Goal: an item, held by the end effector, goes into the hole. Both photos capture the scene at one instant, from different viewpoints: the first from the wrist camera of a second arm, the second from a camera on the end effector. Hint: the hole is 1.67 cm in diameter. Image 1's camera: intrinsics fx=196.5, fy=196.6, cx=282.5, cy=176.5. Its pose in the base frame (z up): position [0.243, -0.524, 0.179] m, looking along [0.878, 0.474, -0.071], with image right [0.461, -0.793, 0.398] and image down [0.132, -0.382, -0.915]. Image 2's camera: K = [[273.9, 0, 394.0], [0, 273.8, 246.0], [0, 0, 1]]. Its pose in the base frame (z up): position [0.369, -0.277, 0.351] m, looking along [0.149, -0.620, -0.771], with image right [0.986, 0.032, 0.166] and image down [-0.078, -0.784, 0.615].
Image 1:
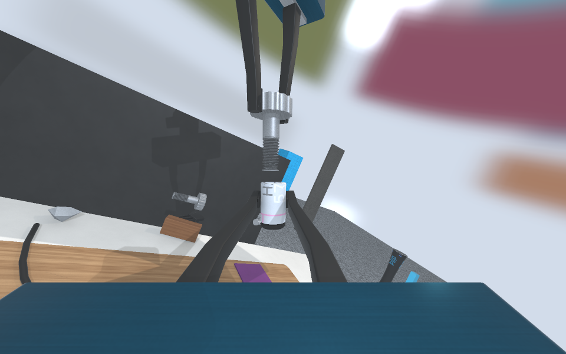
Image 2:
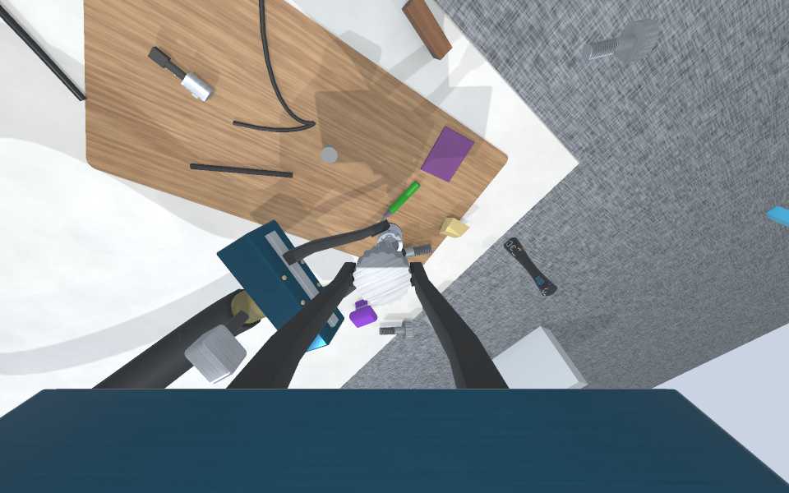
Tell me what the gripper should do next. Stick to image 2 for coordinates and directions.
Shift the item 4 mm right. Then slide it straight in.
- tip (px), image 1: (270, 171)
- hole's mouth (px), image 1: (273, 182)
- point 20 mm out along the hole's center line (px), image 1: (273, 161)
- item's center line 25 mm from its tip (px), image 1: (270, 143)
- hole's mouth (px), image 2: (389, 245)
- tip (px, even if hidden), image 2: (384, 248)
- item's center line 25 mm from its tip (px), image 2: (383, 258)
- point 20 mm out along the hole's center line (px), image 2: (389, 252)
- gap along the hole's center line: 11 mm
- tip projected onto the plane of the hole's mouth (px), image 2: (385, 244)
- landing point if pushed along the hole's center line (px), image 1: (270, 182)
